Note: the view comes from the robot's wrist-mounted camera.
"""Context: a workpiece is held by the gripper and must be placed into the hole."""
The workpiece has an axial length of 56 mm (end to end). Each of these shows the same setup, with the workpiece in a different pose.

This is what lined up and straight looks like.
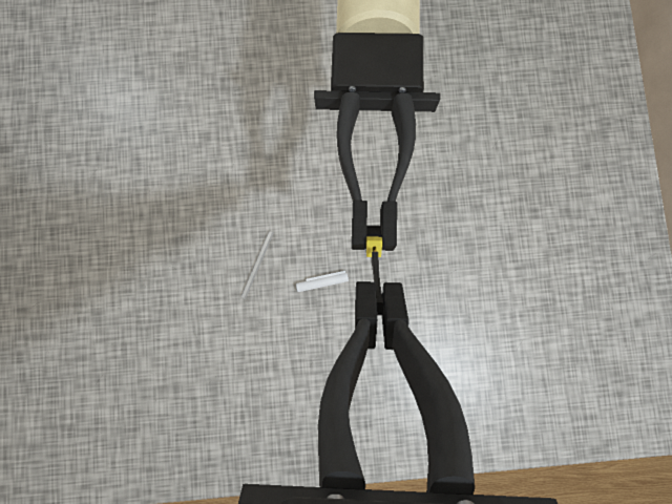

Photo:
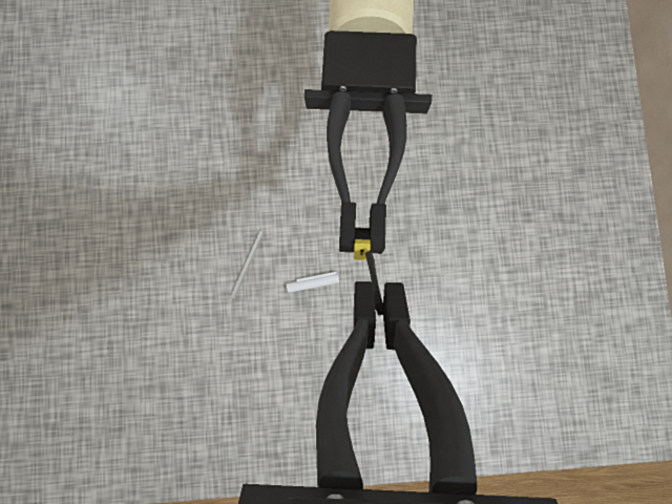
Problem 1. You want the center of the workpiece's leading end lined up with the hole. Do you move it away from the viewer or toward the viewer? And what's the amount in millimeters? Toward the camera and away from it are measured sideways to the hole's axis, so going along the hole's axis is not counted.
toward, 0.4 mm
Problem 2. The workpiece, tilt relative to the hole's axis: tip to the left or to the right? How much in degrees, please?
left, 3.9 degrees
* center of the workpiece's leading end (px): (369, 252)
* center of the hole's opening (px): (362, 252)
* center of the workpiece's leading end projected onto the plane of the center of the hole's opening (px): (369, 252)

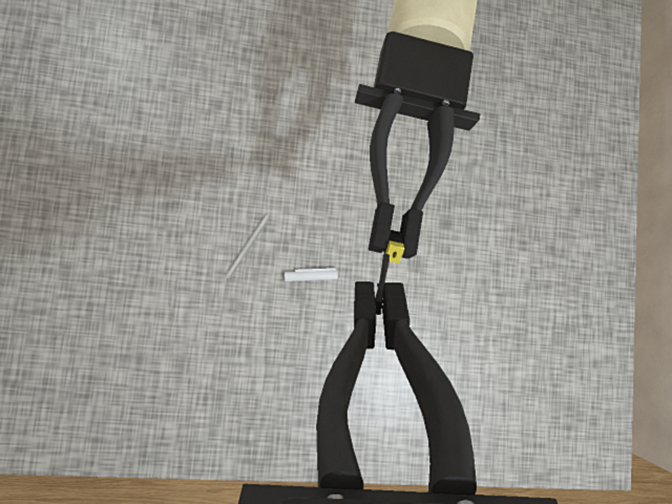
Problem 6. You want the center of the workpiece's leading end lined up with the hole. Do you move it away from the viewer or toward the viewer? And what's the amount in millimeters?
away, 1.5 mm
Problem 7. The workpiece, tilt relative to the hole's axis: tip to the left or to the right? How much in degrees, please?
right, 8.0 degrees
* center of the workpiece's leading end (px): (386, 256)
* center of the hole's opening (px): (394, 254)
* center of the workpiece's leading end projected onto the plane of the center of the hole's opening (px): (386, 253)

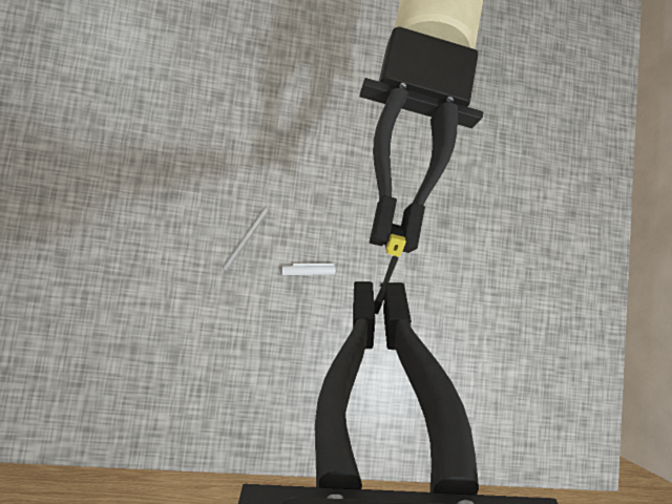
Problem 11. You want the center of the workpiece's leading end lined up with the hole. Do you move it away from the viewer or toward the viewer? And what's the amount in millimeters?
toward, 3.0 mm
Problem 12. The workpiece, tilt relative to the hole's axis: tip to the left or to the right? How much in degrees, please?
right, 13.5 degrees
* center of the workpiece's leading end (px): (394, 258)
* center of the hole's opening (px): (395, 247)
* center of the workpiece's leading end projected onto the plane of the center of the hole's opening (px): (393, 252)
